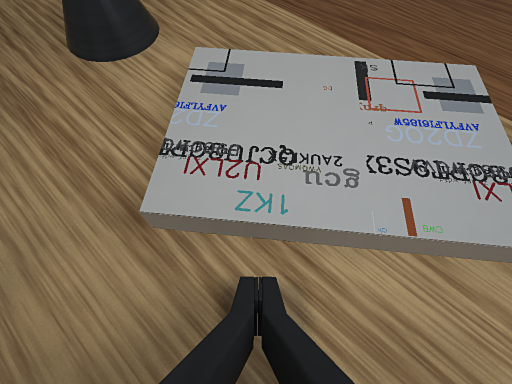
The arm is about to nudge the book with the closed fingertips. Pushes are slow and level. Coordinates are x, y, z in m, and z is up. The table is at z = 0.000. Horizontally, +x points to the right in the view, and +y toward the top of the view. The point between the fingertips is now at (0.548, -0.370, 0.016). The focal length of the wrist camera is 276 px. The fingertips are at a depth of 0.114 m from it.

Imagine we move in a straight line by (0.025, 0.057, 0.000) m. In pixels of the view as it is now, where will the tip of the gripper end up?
(306, 176)

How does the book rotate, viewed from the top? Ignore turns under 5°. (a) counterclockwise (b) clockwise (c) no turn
c

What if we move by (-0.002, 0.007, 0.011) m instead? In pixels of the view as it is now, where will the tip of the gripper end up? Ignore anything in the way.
(252, 270)
